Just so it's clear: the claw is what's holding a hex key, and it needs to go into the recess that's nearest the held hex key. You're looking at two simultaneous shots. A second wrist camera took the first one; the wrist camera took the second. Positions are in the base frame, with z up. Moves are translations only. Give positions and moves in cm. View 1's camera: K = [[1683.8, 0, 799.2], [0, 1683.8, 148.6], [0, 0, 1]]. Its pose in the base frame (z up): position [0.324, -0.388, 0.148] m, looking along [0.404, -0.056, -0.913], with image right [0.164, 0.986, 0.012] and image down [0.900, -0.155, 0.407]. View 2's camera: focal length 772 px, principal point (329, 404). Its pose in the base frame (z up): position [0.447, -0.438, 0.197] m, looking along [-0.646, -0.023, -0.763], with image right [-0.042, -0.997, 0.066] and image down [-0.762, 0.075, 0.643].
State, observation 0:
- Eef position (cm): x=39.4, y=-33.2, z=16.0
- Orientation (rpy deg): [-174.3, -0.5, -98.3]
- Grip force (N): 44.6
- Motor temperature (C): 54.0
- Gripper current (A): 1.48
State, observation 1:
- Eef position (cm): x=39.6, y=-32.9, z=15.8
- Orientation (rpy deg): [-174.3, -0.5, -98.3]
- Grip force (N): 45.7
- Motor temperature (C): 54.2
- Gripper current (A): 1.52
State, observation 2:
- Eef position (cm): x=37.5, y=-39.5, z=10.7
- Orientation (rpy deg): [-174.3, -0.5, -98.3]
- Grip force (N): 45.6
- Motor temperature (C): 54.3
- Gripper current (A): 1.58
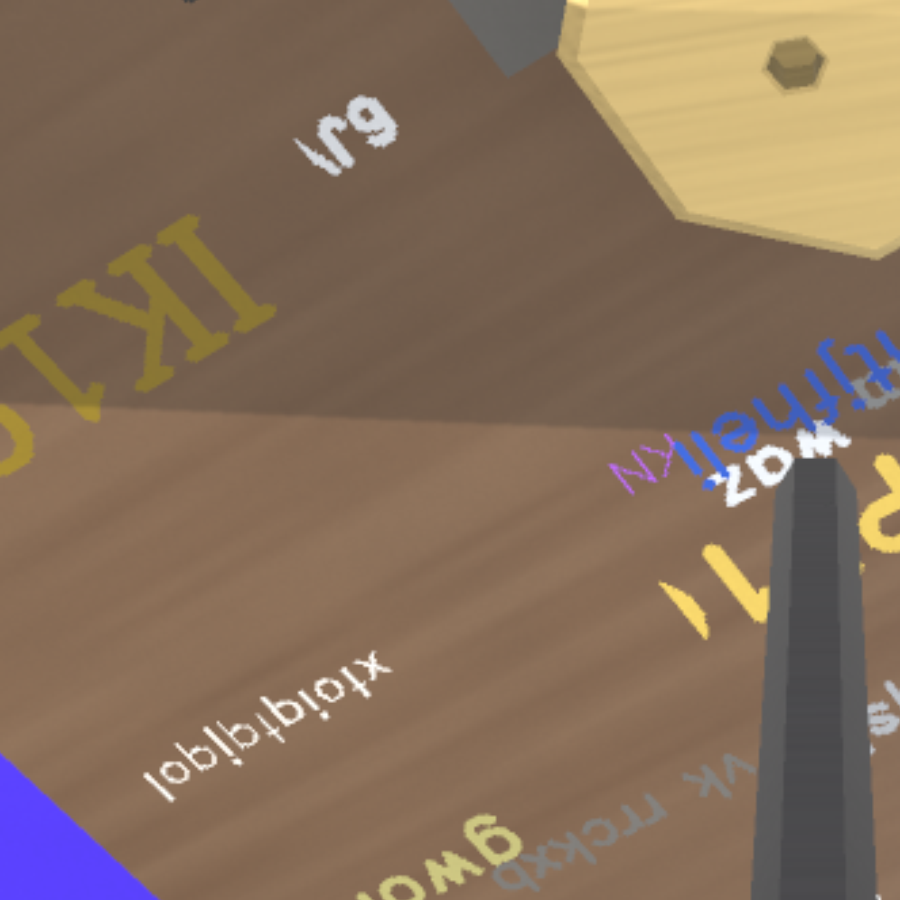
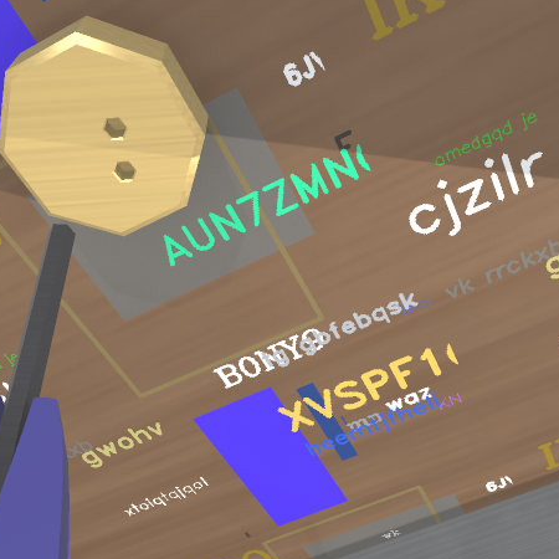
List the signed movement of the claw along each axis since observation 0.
x=-1.9, y=-6.3, z=-5.3

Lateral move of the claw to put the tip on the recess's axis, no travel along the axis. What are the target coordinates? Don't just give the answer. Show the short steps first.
Now at x=37.5, y=-39.5, z=10.7
Move by x=-0.3, y=0.0, z=0.0
x: 37.5 - 0.3 = 37.2
y: -39.5 + 0.0 = -39.5
z: 10.7 + 0.0 = 10.7
So: x=37.2, y=-39.5, z=10.7

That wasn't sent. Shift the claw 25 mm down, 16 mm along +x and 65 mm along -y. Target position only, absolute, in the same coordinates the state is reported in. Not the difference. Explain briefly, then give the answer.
Now at x=37.5, y=-39.5, z=10.7
Move by x=1.6, y=-6.5, z=-2.5
x: 37.5 + 1.6 = 39.1
y: -39.5 - 6.5 = -46.0
z: 10.7 - 2.5 = 8.2
So: x=39.1, y=-46.0, z=8.2
